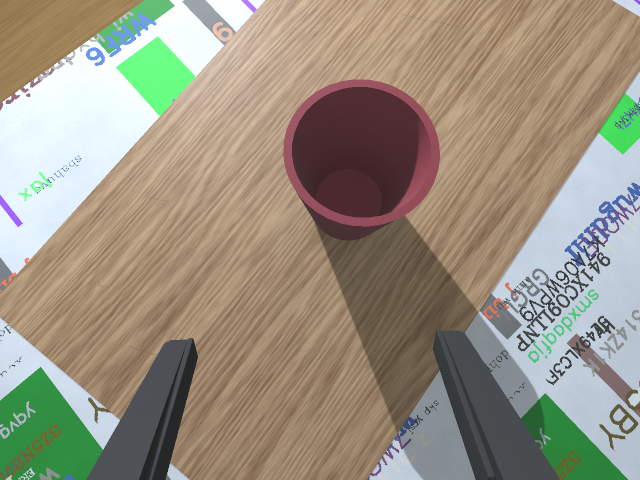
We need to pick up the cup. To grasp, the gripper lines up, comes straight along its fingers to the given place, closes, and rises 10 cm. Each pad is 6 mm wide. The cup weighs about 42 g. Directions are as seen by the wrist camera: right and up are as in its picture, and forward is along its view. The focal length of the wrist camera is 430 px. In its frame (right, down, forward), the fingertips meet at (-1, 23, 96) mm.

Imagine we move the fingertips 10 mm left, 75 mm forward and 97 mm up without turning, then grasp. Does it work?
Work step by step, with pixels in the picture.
Open fingertips: (224, 53) and (358, 50)
Their height above the table: 84 mm
Way in: clear.
Between the pads: nothing. They close 12 mm to the side of it.
Answer: No
